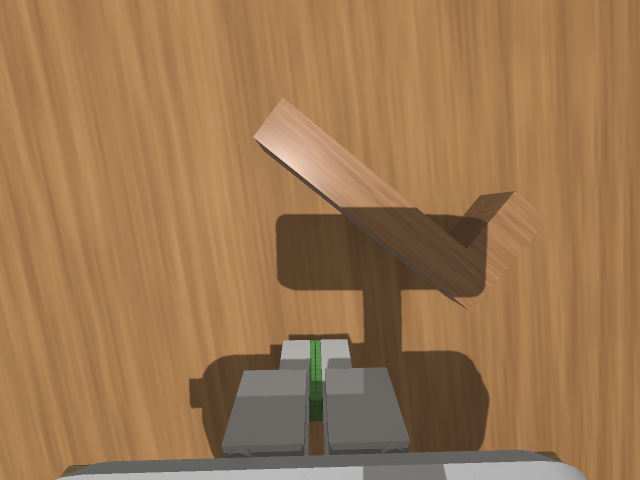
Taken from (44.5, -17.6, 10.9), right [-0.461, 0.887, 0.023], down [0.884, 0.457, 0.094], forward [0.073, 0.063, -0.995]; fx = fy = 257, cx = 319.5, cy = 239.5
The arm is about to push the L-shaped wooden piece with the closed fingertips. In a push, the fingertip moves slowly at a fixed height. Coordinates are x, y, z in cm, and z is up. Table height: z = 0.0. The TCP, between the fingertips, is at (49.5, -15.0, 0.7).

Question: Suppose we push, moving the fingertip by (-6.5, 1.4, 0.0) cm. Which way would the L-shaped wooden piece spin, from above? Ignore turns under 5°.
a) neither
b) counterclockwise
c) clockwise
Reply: b
